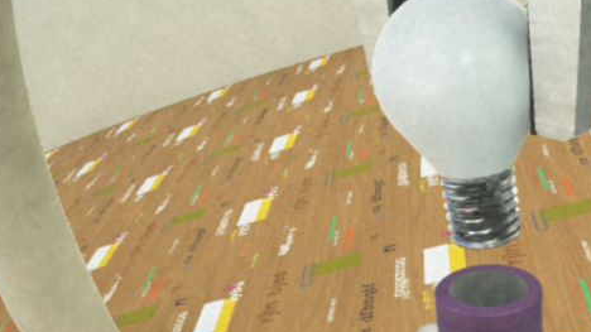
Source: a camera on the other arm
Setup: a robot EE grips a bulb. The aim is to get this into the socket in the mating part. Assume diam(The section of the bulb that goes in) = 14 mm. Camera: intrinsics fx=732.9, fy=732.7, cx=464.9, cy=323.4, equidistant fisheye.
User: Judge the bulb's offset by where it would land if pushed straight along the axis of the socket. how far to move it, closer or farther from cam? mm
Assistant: farther, 1.1 mm

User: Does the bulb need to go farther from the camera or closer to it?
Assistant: Farther from the camera, by 1.1 mm.

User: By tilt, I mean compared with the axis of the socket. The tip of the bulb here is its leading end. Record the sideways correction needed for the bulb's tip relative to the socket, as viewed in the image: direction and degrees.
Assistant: Left, 5°

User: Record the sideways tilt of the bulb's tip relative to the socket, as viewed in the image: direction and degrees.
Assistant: Right, 5°
